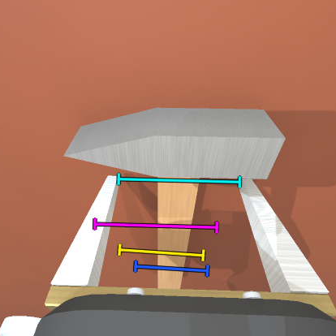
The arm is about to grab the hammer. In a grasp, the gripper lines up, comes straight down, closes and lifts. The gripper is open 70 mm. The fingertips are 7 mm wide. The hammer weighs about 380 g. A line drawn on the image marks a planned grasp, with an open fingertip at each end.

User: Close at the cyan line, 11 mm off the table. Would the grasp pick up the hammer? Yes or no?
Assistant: Yes
